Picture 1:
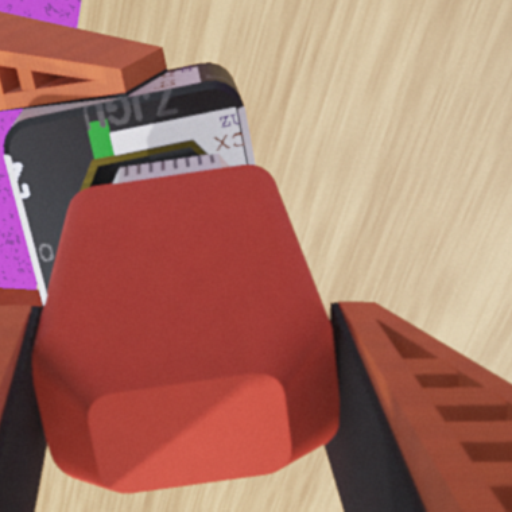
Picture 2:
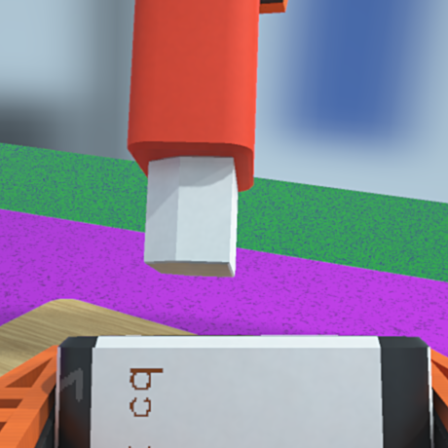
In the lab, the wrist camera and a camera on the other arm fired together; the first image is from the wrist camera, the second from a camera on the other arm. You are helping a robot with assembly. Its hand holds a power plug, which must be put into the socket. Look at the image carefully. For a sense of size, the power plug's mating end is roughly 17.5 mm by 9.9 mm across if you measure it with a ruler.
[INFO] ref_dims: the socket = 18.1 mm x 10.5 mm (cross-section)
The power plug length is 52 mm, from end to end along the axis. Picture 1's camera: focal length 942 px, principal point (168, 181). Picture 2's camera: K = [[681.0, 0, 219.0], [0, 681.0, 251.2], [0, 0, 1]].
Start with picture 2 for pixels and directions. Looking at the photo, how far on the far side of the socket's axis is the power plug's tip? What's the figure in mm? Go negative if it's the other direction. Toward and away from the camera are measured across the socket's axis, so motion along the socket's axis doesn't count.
3.3
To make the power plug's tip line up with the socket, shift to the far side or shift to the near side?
Near side
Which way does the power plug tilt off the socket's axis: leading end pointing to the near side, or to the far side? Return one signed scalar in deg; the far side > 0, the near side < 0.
0.1
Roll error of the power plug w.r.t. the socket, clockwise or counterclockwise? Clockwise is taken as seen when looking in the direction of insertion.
Clockwise
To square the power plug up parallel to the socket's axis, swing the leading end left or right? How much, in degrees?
2.1° right
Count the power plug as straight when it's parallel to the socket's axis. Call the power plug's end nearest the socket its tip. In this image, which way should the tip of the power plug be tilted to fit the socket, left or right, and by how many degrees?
Right, 2.1 degrees
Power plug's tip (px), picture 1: (174, 197)
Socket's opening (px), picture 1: (152, 193)
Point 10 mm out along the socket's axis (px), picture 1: (151, 217)
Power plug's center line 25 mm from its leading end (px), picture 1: (180, 279)
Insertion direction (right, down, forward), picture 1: [-0.01, -0.28, 0.96]
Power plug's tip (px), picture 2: (192, 270)
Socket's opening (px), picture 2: (201, 335)
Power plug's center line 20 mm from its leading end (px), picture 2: (198, 111)
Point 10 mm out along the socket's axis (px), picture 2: (202, 250)
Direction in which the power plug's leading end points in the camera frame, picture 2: [-0.04, 0.99, -0.12]
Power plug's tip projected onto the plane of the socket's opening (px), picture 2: (191, 335)
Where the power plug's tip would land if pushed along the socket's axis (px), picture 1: (174, 179)
